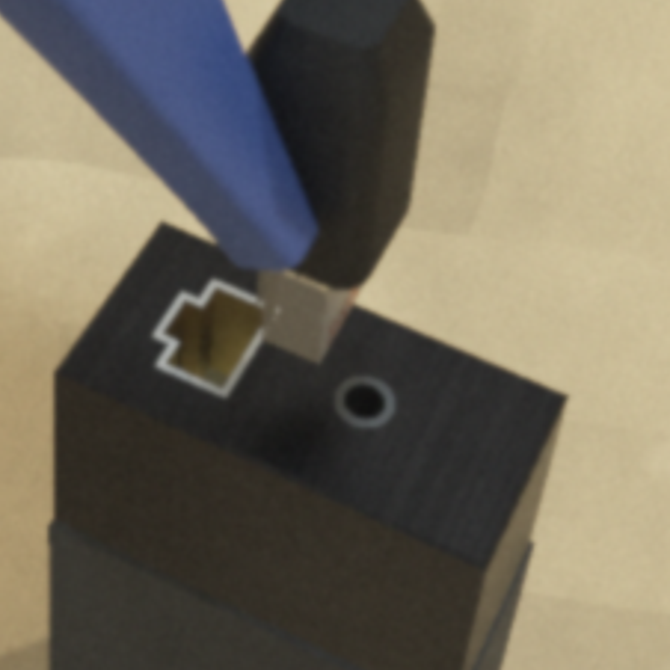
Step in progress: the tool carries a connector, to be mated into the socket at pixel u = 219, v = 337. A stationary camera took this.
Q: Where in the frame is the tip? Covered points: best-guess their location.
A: (313, 312)

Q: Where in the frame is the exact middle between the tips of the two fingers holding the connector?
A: (330, 174)

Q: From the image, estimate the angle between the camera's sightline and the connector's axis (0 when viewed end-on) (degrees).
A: 36.9 deg

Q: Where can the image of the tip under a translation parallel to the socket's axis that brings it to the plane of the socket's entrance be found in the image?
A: (304, 382)

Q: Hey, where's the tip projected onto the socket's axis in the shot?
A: (224, 266)

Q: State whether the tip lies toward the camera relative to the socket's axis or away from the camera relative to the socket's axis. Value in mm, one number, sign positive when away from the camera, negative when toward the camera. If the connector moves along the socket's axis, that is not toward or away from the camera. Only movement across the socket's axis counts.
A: -4.8

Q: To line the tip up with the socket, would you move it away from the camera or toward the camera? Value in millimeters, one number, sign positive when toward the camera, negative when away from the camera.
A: -4.8

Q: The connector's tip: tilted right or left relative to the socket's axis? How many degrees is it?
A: Right, 0.9 deg

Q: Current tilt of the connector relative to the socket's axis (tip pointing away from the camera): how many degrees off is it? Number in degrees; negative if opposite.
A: 1.3

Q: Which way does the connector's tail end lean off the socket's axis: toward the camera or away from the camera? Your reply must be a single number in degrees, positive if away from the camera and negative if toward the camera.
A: -1.3

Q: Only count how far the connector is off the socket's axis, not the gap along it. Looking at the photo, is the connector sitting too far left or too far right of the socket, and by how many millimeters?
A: Too far right, 9.8 mm

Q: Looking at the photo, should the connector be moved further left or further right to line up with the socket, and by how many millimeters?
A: Further left, 9.8 mm
